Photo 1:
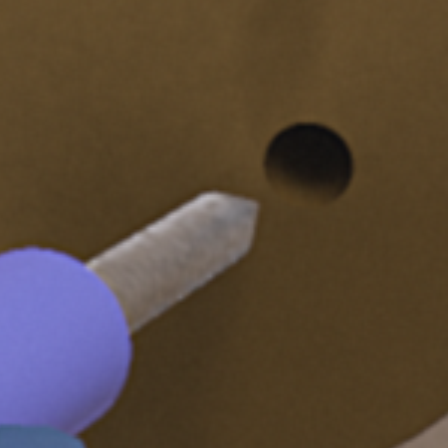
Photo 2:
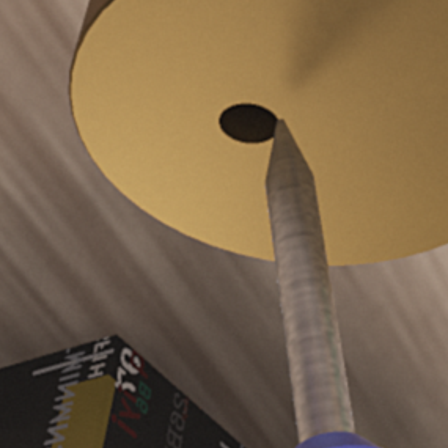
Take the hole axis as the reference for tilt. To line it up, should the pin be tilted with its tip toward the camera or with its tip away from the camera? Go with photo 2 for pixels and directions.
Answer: Tilt it 5° with its tip away from the camera.
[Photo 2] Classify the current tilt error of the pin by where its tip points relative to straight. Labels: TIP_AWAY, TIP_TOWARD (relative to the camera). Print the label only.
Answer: TIP_TOWARD
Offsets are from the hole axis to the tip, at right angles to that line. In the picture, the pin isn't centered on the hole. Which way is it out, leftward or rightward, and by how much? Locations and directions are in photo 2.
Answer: Rightward, 3 mm
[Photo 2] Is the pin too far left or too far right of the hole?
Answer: right
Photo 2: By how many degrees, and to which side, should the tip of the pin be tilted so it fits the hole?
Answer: 13° to the right
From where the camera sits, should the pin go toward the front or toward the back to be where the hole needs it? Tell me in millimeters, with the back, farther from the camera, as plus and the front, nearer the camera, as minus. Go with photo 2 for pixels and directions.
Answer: +3 mm
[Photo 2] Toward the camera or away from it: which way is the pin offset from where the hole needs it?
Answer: Toward
